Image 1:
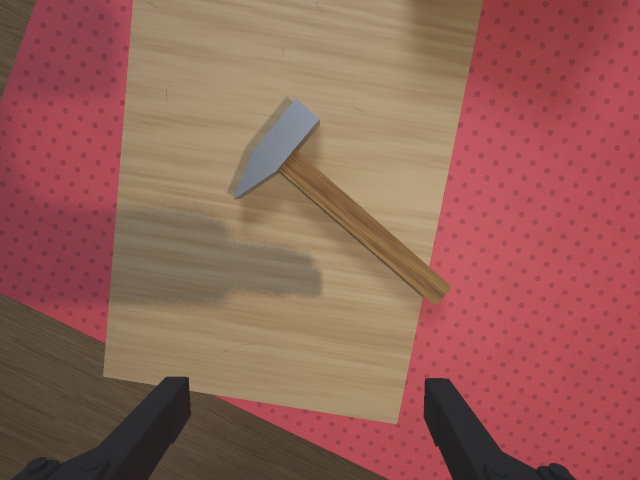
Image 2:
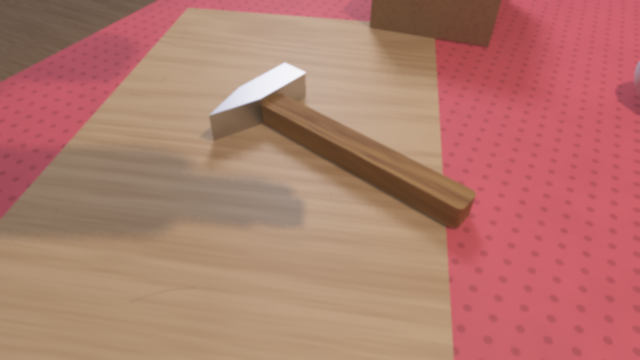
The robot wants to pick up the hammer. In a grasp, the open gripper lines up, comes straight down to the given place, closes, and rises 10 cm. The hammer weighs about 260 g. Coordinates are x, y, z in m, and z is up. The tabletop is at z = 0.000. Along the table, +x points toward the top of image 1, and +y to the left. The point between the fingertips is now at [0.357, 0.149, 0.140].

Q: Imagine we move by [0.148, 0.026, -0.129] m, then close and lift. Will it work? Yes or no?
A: No

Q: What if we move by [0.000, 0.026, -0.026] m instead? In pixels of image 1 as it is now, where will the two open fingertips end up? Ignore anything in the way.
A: [157, 366] and [355, 367]

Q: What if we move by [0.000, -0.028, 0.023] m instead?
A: [244, 434] and [524, 437]

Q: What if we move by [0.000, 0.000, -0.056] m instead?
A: [227, 341] and [398, 341]

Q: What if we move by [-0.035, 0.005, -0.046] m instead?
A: [216, 408] and [390, 409]

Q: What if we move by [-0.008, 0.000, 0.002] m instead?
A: [189, 416] and [425, 418]

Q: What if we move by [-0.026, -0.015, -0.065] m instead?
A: [257, 375] and [418, 376]
